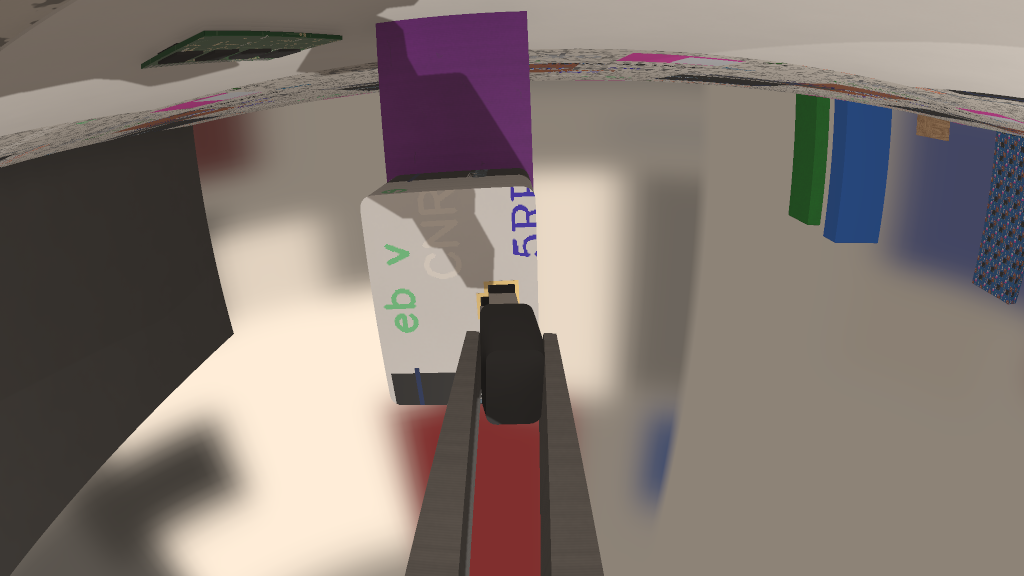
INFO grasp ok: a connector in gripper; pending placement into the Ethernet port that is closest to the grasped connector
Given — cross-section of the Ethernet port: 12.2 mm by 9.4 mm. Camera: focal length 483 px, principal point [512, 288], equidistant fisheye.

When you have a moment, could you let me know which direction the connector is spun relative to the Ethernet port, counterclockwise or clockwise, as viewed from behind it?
Clockwise

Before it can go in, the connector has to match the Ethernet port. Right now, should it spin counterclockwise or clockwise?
counterclockwise

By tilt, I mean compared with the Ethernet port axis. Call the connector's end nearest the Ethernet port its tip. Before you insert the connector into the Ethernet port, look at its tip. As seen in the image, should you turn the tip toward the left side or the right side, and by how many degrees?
The right side, 4.1 degrees

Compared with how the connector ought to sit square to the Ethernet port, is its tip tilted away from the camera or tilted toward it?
Away from the camera

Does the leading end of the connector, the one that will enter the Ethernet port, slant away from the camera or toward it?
away

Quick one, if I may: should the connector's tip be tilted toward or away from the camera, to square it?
Toward

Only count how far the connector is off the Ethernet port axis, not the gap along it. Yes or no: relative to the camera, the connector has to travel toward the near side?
No

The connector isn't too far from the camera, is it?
No, it isn't.
